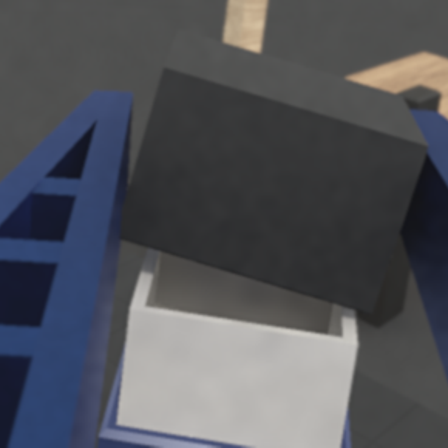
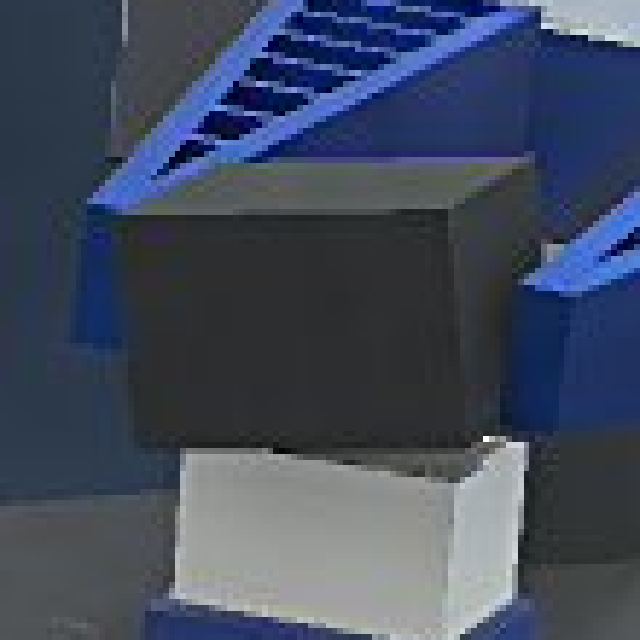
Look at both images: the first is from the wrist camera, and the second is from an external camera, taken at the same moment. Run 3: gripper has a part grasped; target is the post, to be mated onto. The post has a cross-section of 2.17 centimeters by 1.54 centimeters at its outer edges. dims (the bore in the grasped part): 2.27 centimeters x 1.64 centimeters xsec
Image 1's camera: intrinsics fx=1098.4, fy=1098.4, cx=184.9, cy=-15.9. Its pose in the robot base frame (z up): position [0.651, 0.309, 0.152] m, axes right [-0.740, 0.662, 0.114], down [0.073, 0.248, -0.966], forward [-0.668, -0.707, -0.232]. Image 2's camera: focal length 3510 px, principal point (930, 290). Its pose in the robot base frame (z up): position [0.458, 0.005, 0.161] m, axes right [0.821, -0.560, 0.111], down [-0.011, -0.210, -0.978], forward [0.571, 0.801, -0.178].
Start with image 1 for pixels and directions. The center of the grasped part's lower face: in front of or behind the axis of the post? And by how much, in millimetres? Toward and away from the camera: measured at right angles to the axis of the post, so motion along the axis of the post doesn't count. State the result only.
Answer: behind, 4.5 mm
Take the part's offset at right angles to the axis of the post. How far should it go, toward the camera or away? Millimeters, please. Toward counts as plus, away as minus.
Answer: +4.5 mm
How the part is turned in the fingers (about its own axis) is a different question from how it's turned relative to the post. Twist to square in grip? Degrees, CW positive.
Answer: -4°
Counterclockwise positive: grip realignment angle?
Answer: +4°
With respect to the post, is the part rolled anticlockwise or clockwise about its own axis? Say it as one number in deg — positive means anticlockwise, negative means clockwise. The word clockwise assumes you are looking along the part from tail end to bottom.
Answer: 1
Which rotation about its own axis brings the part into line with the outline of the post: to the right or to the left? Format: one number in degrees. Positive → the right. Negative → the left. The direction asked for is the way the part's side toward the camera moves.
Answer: -1
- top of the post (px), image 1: (246, 287)
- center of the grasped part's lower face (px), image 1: (243, 239)
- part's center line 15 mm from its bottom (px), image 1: (285, 106)
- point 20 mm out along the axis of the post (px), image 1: (272, 101)
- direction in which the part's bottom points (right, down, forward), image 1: [-0.28, 0.95, 0.16]
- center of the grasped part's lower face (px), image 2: (351, 415)
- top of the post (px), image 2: (359, 440)
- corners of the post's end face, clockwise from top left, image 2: (184, 437), (268, 400), (527, 443), (456, 483)
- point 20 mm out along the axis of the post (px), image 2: (381, 182)
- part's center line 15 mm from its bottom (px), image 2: (330, 220)
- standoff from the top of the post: 2.9 mm
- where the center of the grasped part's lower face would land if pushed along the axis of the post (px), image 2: (347, 454)
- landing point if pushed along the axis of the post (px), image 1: (239, 264)
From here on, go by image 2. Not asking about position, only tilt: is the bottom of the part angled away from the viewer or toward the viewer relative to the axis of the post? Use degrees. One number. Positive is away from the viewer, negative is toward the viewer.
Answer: 1
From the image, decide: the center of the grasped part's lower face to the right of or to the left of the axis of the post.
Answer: left
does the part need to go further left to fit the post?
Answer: no
